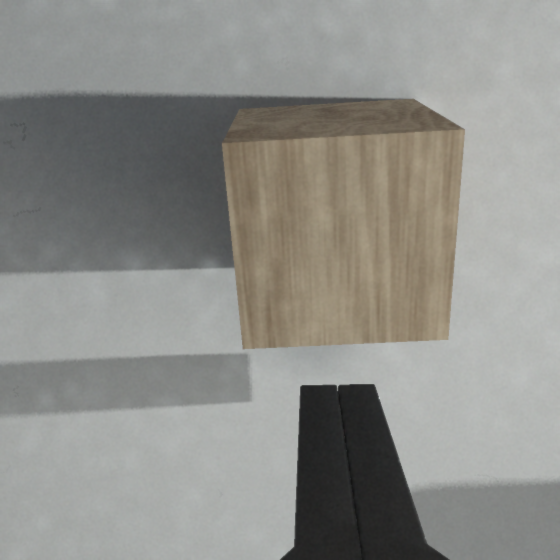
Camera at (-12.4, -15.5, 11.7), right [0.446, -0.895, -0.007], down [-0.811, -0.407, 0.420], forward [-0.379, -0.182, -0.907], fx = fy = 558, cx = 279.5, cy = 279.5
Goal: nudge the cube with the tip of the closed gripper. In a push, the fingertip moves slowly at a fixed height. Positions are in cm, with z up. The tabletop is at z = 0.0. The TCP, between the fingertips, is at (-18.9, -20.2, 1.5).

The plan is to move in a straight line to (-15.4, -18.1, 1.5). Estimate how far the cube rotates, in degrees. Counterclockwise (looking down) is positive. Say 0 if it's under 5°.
0

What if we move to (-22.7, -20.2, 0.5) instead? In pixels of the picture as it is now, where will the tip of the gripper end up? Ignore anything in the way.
(266, 489)

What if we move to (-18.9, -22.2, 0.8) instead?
(408, 422)

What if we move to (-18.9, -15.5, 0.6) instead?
(153, 307)
